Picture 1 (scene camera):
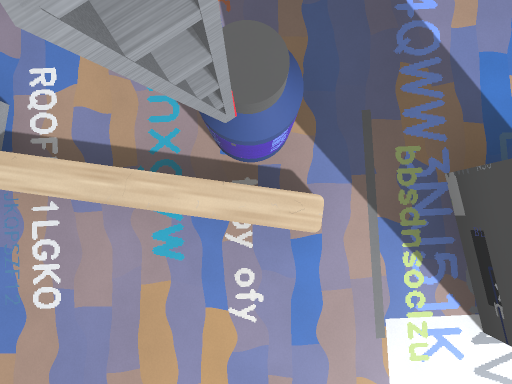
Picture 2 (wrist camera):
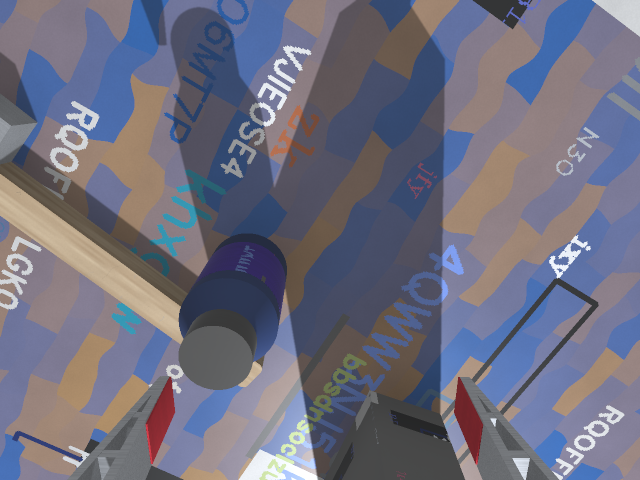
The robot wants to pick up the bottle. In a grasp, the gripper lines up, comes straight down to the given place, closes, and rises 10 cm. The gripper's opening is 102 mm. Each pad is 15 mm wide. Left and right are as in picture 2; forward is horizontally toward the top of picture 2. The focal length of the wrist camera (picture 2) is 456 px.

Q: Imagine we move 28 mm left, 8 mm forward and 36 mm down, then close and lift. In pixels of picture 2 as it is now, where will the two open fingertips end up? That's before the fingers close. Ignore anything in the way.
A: (131, 325) and (369, 326)

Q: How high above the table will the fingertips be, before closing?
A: 64 mm

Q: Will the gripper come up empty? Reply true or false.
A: false

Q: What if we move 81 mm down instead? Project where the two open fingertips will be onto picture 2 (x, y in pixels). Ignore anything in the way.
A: (219, 296) and (411, 297)

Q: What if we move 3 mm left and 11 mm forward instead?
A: (160, 368) and (449, 369)

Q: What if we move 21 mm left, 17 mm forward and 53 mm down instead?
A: (158, 290) and (381, 291)

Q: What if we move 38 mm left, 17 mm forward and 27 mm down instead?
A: (93, 316) and (346, 317)

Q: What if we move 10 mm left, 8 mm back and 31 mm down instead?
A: (173, 364) and (410, 365)

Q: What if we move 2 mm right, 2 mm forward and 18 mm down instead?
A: (191, 362) and (448, 363)

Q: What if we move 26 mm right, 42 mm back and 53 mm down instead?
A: (266, 396) and (470, 397)
